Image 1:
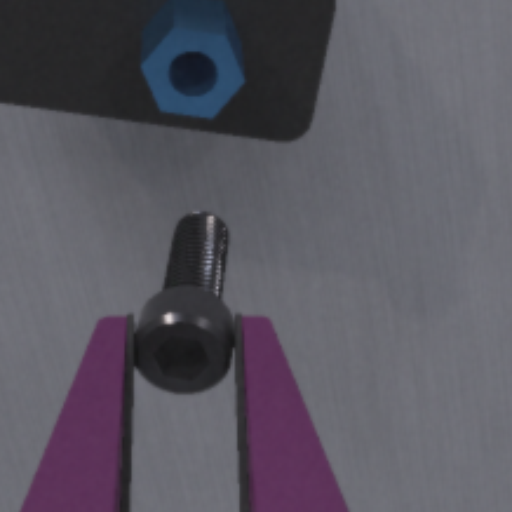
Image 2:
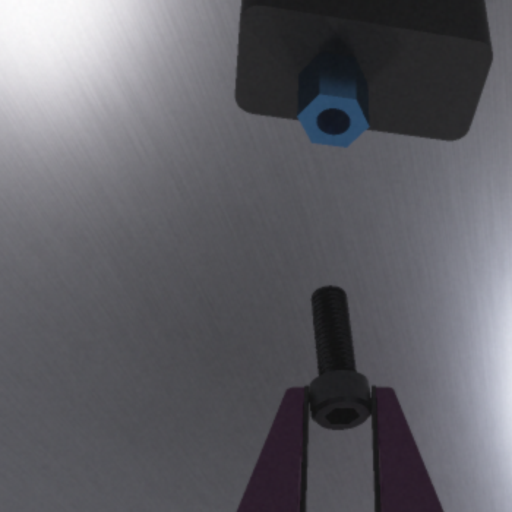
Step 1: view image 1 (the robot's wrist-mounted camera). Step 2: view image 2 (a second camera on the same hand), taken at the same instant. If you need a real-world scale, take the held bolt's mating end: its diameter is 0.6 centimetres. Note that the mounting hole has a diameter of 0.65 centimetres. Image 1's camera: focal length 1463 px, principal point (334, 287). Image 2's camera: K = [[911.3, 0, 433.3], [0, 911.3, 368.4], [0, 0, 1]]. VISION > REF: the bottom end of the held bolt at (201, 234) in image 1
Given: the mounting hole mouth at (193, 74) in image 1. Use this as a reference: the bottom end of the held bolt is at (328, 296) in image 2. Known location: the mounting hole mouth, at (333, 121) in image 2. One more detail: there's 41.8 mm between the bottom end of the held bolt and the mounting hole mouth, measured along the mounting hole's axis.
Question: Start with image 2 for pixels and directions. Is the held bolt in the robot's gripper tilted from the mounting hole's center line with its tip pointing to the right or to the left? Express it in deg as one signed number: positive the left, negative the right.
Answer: +5
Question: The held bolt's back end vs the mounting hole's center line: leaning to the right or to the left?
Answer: right
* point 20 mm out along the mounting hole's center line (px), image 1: (194, 143)
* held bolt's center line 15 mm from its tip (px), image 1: (189, 311)
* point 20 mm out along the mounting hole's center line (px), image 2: (333, 198)
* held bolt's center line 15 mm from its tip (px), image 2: (337, 371)
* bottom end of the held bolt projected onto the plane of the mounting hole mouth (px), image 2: (330, 122)
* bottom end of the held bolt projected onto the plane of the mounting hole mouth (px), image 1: (198, 72)
